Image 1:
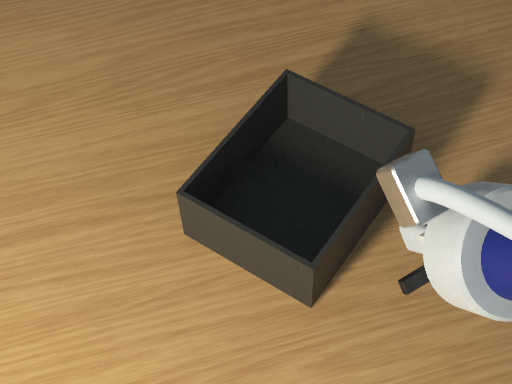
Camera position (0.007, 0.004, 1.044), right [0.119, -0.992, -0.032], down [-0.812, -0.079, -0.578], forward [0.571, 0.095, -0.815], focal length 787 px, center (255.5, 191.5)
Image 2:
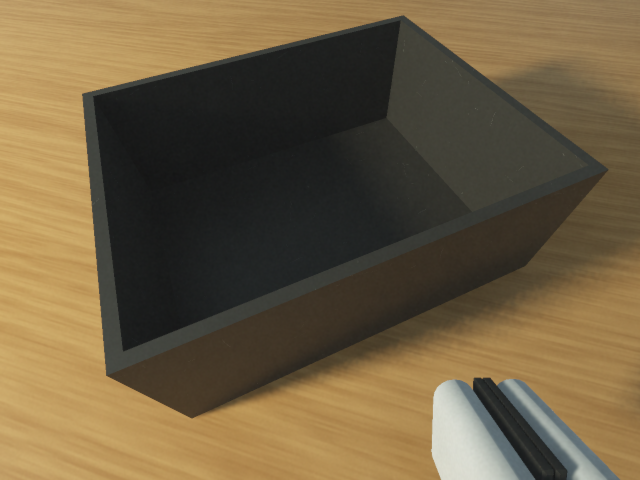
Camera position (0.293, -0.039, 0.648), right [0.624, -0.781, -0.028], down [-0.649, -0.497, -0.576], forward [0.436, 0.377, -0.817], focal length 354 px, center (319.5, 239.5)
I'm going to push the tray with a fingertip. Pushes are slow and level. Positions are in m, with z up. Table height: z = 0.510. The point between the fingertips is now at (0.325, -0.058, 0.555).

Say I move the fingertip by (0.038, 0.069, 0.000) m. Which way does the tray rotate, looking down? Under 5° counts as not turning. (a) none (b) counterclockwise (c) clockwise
a

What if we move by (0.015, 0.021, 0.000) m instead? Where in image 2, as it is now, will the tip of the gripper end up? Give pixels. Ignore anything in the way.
(430, 320)

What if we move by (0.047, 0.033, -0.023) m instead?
(429, 263)
